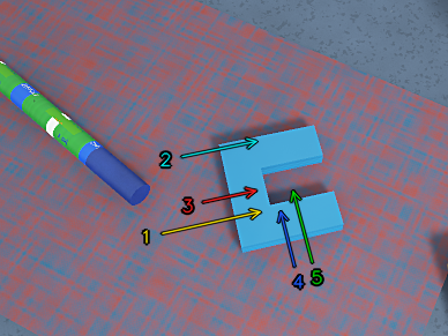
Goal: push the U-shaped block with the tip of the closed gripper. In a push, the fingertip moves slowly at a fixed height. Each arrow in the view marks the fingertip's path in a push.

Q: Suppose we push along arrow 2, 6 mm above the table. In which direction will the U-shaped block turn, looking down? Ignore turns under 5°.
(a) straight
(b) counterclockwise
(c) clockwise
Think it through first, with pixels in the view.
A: The push goes from (181, 156) to (256, 141).
In the view, it goes mostly right.
The center of mass is at (274, 187).
The push's line passes above the center of mass.
Pushing right, above the center of mass, turns it clockwise.
Answer: c
